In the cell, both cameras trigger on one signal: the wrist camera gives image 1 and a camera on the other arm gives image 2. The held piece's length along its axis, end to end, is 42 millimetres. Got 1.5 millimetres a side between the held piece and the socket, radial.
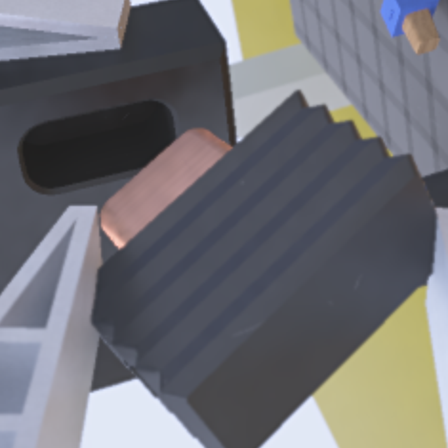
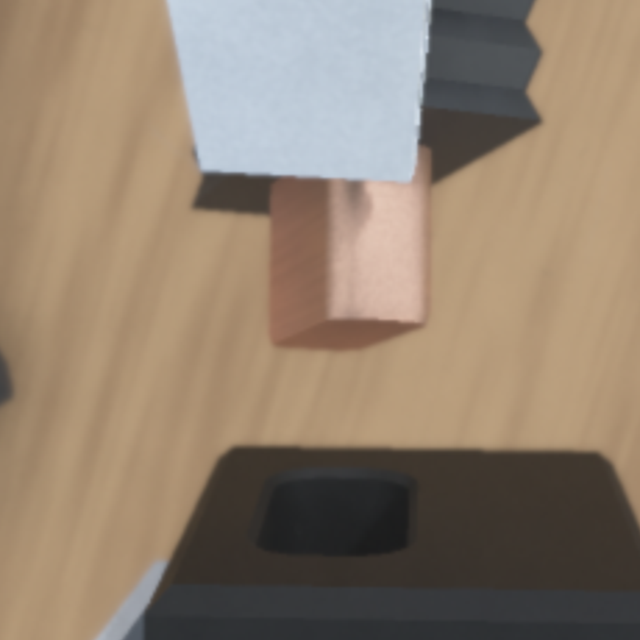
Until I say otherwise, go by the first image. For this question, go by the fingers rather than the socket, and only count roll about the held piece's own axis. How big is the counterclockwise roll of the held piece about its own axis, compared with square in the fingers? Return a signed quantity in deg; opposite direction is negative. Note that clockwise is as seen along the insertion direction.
28

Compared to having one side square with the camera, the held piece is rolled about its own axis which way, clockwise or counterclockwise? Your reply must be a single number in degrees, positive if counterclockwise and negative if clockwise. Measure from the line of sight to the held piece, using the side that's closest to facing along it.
-13

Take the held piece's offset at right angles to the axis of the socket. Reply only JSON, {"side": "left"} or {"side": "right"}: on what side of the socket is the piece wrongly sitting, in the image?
{"side": "right"}

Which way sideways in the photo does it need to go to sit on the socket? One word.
left

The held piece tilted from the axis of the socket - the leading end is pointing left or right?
Left

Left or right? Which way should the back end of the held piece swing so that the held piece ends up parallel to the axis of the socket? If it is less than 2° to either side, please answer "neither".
Left

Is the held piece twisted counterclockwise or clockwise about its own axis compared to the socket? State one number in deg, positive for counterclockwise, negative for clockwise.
21

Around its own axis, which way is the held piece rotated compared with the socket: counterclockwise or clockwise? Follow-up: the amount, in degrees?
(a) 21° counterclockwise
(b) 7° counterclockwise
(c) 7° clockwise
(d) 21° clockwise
a
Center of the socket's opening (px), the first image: (101, 147)
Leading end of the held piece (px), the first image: (159, 185)
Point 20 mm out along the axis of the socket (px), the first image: (125, 214)
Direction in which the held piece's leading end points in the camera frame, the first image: [-0.59, -0.36, 0.72]
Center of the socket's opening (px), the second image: (336, 507)
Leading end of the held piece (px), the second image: (345, 335)
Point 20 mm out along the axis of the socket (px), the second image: (338, 281)
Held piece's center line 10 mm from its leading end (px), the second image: (346, 226)
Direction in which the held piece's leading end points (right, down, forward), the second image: [-0.01, 0.99, -0.14]
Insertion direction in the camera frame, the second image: [-0.01, 0.98, 0.18]
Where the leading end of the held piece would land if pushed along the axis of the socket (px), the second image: (344, 487)
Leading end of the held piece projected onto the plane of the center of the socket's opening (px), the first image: (140, 140)
